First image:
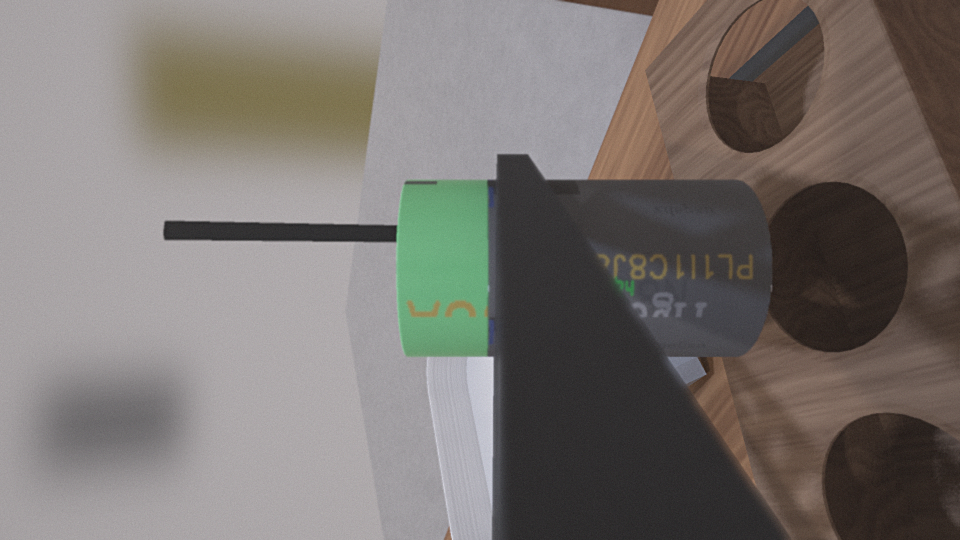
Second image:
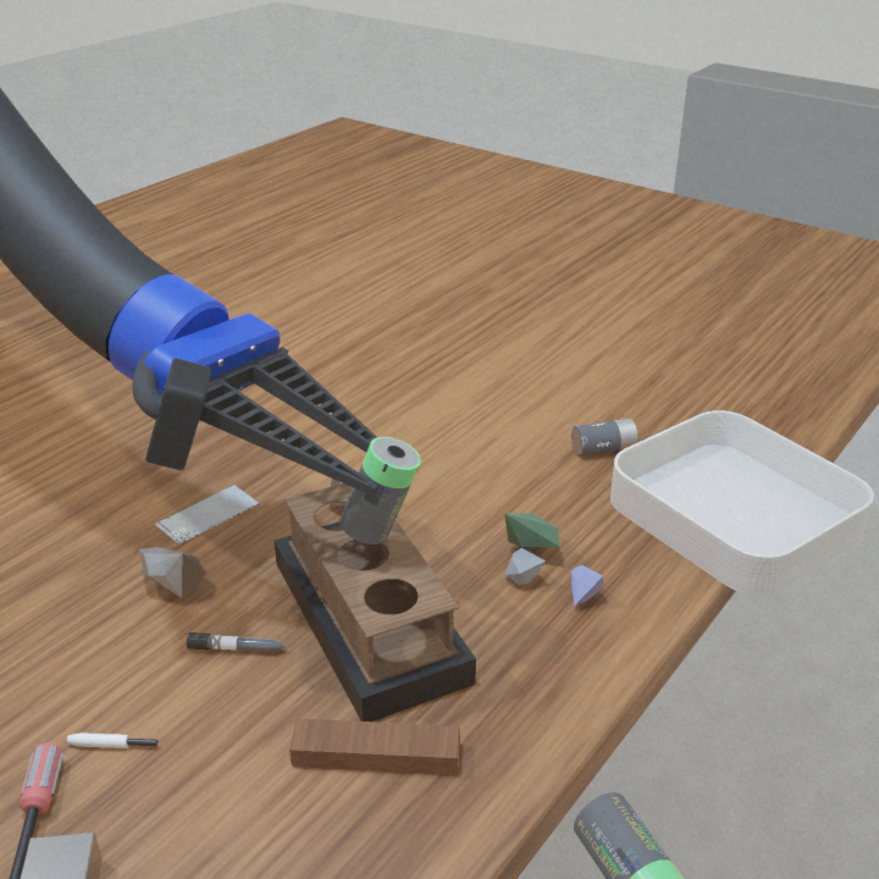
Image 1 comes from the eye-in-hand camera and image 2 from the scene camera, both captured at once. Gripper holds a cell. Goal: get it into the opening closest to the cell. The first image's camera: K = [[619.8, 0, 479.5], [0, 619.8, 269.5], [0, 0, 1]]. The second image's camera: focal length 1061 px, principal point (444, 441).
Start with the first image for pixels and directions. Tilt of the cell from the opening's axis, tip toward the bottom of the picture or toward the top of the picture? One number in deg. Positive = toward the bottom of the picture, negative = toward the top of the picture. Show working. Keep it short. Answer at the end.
Tip at (732, 268)
50 mm back along its center line: (465, 268)
If it were straight, that would be at (483, 270)
The difference has a component of 1.8 px toward the top of the picture
At about 5.78 px/mm, that's 1.8 / 5.78 = 0.3 mm
Its tail end leans asin(0.3 / 50) = 0° that way
Answer: 0
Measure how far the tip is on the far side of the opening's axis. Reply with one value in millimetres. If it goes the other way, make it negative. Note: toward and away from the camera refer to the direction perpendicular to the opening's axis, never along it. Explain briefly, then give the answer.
The first image: tip at (732, 268), opening at (820, 267)
The second image: tip at (364, 527), opening at (363, 553)
Let g be the gap along the axis, d the offset away from the first image's camera, and s the offset downward in the first image
s ≈ 0.1 mm
In the first image it looks 14.3 mm out along the axis: 0.65 g + 0.76 d = 14.3
In the second image it looks 1.1 mm across the axis (right is positive): 1.0 d + 0.01 s = 1.1
Solving: g = 20.7 mm, d = 1.1 mm
Answer: 1.1
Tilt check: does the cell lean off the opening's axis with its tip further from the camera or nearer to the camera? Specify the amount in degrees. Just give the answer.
21° nearer
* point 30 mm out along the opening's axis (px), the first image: (696, 267)
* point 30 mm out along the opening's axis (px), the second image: (361, 516)
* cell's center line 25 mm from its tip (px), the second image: (376, 497)
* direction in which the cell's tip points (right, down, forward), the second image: [-0.36, 0.79, 0.49]
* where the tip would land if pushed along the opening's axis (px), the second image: (365, 552)
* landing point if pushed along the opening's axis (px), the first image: (815, 267)
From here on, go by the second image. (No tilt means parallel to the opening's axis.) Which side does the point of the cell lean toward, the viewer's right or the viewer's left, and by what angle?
The viewer's left, 21°
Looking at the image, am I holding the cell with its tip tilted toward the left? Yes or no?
Yes
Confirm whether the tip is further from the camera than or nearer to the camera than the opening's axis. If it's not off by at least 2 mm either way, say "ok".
ok
